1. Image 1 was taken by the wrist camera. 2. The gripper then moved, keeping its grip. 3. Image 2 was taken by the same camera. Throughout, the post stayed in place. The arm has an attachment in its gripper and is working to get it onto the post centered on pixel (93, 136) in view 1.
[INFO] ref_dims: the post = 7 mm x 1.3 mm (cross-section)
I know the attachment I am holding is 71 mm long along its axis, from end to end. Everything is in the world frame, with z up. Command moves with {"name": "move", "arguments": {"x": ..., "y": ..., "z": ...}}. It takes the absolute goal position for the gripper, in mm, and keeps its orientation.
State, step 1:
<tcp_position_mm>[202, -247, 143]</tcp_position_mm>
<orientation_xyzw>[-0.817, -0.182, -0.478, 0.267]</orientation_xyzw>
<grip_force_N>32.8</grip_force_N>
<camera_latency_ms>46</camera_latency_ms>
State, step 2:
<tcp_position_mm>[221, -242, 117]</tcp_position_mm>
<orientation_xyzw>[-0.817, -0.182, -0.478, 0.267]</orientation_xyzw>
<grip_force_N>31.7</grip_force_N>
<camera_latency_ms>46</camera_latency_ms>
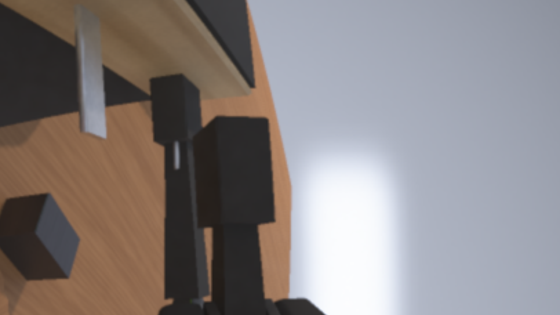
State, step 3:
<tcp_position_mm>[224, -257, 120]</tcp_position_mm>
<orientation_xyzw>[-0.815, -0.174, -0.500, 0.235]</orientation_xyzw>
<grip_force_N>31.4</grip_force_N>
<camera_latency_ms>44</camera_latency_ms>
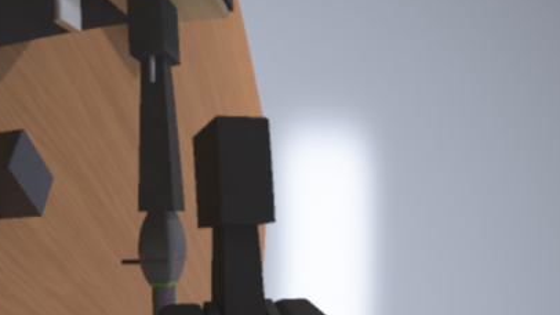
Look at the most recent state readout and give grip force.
31.4 N

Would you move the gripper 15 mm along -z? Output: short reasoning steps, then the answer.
Now at [224, -257, 120]
Move by [0, 0, -15]
x: 224 + 0 = 224
y: -257 + 0 = -257
z: 120 - 15 = 105
Answer: {"name": "move", "arguments": {"x": 224, "y": -257, "z": 105}}
